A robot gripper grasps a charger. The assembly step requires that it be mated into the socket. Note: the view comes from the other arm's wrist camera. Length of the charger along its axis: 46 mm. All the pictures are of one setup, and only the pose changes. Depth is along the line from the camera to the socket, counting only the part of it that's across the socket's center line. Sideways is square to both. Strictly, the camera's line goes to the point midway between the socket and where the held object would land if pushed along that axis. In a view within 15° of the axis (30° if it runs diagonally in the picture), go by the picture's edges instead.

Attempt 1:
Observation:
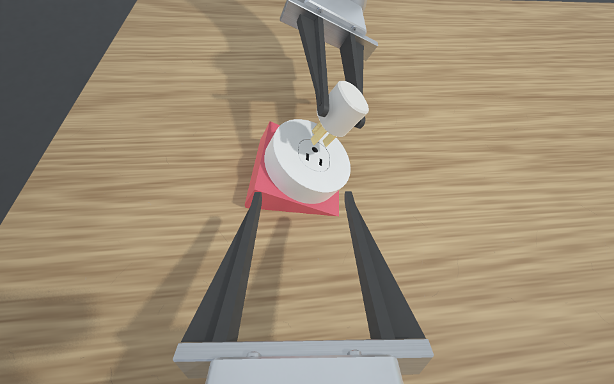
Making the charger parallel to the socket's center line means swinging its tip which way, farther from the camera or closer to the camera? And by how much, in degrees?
6° farther

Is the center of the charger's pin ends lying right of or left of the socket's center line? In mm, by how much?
8 mm left

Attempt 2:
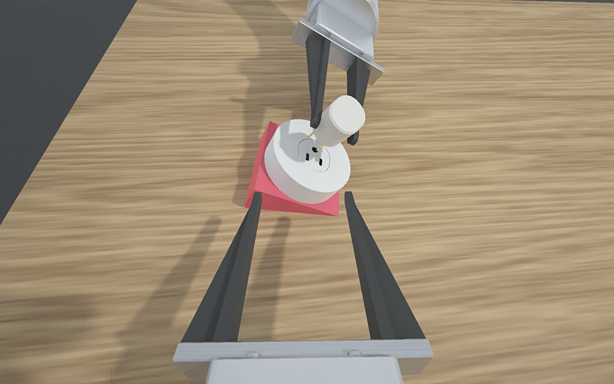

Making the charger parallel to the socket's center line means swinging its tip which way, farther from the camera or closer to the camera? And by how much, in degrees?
16° closer

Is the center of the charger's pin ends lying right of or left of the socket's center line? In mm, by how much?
6 mm left

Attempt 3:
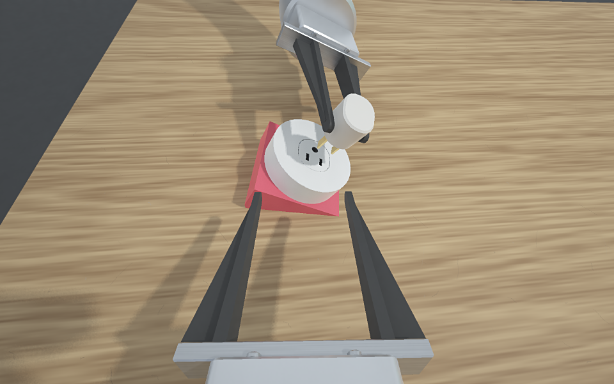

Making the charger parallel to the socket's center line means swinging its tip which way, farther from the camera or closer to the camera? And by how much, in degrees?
11° closer

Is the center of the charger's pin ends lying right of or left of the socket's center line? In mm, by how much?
1 mm right

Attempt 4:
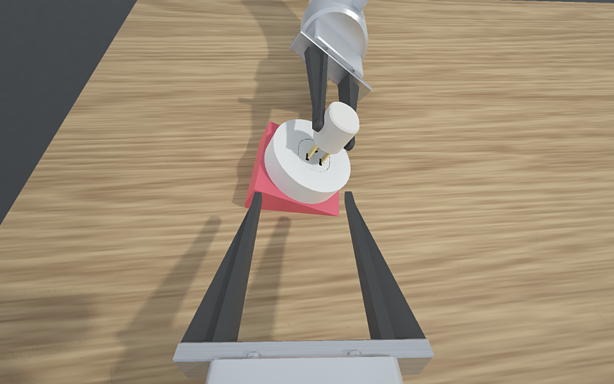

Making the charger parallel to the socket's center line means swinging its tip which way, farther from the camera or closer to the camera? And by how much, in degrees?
0°

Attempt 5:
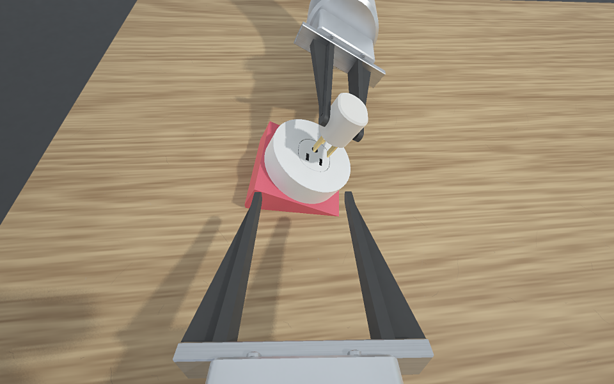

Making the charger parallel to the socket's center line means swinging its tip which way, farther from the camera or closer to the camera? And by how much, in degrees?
0°

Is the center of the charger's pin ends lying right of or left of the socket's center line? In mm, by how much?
0 mm

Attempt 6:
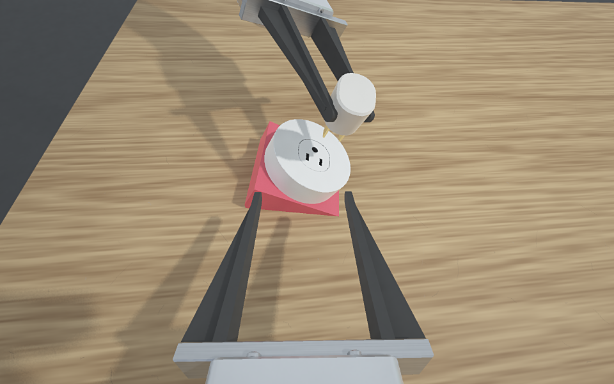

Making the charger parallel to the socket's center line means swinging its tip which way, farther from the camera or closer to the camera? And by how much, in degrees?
20° closer

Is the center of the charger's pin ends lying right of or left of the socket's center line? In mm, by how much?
2 mm left

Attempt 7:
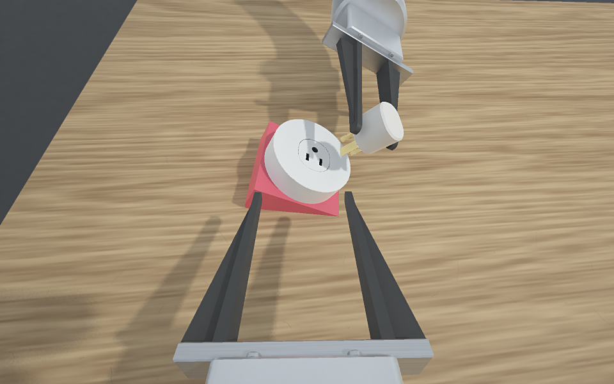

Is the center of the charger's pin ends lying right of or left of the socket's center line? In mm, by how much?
14 mm right

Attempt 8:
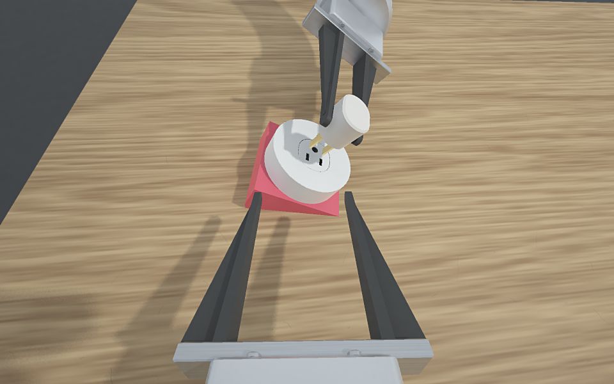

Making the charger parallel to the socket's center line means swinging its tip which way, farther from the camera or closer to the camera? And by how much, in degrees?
3° closer

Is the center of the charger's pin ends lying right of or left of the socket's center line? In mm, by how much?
4 mm left
